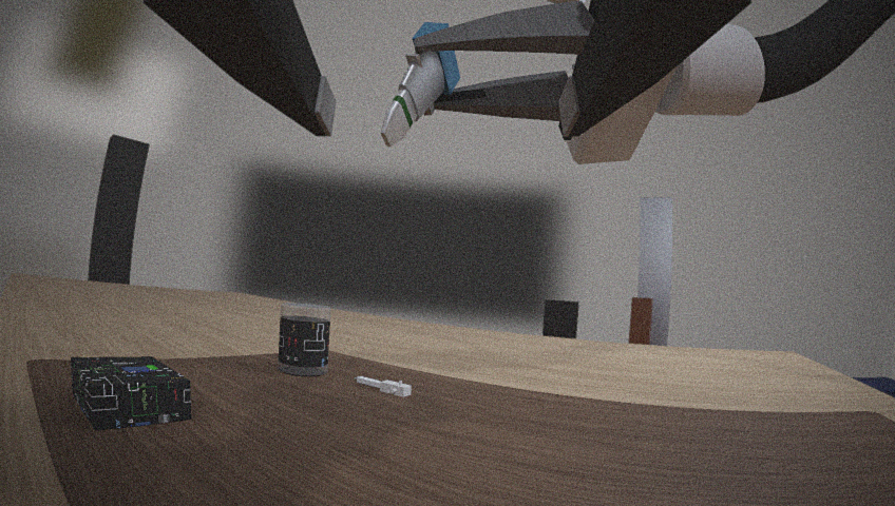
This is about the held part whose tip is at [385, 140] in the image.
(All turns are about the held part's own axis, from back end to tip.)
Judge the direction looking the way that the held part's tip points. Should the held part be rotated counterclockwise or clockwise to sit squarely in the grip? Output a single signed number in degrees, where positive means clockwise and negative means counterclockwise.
-9
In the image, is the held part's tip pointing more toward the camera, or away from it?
Toward
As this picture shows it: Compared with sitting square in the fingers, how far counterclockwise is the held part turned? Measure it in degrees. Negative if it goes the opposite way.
+9
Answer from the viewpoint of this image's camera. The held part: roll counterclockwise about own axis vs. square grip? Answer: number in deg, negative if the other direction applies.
+9
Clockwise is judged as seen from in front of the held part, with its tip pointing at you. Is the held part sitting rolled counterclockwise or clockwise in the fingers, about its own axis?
Counterclockwise
